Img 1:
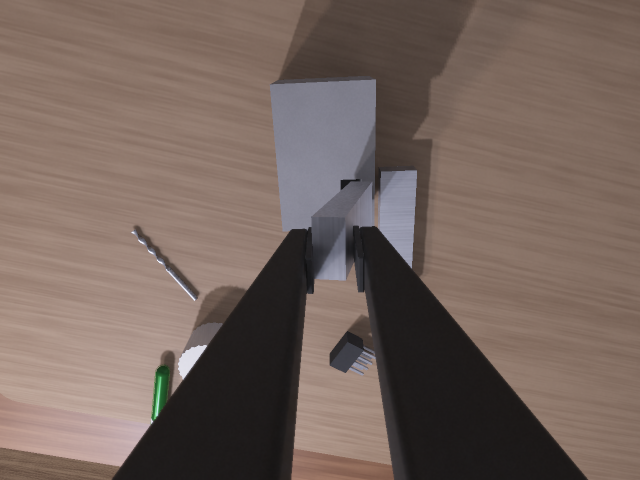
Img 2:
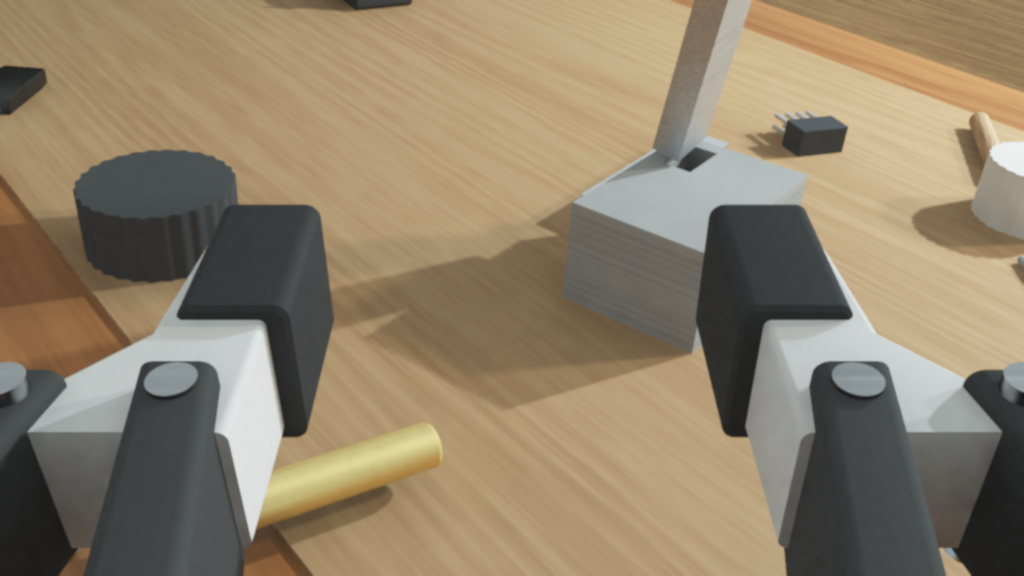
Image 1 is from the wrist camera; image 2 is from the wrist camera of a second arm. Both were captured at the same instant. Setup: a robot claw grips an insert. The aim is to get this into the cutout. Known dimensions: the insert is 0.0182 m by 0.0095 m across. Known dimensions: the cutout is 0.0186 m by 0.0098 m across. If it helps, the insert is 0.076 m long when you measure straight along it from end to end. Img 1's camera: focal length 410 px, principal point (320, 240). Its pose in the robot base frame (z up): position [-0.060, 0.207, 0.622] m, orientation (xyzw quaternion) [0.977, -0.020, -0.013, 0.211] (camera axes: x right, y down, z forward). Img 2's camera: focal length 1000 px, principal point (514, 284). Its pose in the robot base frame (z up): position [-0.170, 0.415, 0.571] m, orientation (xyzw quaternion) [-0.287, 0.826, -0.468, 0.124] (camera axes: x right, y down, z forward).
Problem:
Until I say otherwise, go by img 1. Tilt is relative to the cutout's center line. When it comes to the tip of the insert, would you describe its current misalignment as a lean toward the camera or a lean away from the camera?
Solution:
Away
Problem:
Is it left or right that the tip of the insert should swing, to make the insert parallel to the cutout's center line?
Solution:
Left
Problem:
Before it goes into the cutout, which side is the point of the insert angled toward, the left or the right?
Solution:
It's angled toward the right.
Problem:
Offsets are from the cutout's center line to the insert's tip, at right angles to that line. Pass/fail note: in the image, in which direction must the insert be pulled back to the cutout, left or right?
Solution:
Left
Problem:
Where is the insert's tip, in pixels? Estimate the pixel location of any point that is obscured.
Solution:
(361, 201)
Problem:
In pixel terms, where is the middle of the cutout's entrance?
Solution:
(351, 198)
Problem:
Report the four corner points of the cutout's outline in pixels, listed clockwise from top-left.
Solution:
(340, 179), (362, 179), (362, 217), (341, 218)
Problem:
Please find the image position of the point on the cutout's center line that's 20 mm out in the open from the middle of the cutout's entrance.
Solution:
(353, 214)
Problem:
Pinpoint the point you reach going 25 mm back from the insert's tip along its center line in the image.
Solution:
(354, 212)
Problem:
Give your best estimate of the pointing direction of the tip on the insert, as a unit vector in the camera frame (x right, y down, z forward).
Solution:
[0.22, -0.26, 0.94]
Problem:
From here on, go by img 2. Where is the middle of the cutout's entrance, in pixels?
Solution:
(690, 158)
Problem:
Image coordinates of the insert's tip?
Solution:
(679, 142)
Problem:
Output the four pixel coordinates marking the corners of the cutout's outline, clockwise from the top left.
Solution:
(662, 162), (690, 144), (717, 153), (690, 172)
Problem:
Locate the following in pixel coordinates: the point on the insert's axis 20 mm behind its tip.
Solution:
(695, 89)
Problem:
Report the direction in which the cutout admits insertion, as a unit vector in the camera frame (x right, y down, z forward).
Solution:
[-0.06, 0.84, 0.53]
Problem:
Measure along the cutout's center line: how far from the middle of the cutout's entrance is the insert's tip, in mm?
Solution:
4.0 mm
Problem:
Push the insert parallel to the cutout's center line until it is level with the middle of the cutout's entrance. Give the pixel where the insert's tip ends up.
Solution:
(677, 153)
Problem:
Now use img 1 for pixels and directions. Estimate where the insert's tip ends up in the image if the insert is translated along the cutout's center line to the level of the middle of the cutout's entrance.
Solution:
(361, 198)
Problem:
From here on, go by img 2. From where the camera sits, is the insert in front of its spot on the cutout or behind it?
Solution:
behind
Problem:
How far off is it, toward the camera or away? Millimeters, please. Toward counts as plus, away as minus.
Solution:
-1.9 mm
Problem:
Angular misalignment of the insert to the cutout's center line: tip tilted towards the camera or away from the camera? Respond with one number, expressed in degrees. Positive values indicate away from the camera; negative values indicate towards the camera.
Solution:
+13
